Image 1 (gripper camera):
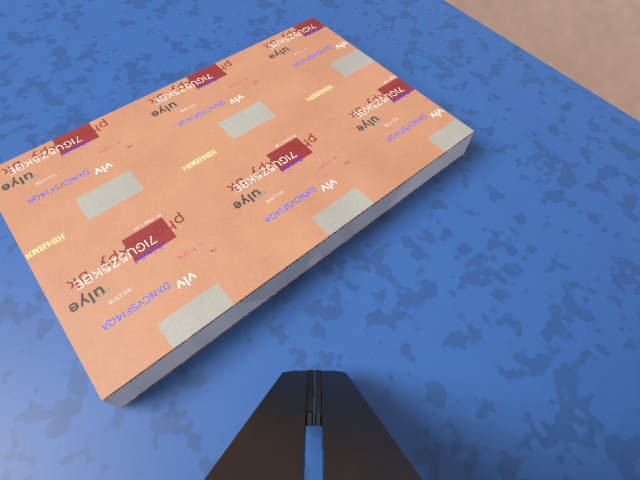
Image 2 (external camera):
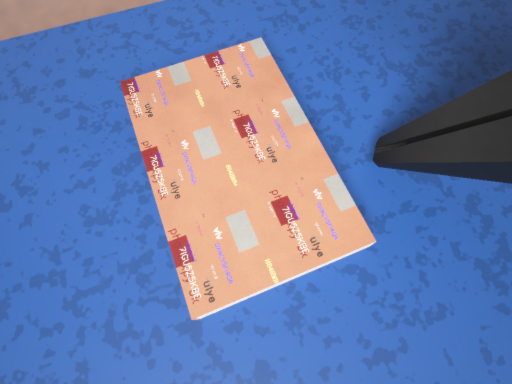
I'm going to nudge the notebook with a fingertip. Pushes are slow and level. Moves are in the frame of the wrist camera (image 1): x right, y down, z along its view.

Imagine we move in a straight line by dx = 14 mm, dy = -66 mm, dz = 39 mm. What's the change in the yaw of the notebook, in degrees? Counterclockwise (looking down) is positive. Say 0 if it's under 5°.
17
